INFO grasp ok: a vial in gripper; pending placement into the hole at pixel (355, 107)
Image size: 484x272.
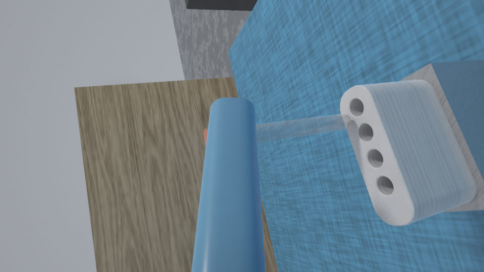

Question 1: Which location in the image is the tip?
x=348, y=121
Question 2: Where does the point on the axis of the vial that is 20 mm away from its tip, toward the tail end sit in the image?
x=316, y=125
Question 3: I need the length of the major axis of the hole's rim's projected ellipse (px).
18 px
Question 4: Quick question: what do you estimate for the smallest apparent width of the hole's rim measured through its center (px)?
14 px
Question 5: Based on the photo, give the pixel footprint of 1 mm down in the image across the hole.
2.0
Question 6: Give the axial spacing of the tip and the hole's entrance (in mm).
1.7 mm
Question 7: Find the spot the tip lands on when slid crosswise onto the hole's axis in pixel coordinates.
x=353, y=108
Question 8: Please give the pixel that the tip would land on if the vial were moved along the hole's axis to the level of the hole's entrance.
x=351, y=120
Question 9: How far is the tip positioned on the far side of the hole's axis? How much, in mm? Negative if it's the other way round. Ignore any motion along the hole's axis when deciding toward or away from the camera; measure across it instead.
4.2
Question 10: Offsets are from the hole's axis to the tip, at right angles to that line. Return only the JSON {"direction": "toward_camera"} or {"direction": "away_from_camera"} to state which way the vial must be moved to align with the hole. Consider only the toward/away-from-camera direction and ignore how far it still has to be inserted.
{"direction": "toward_camera"}
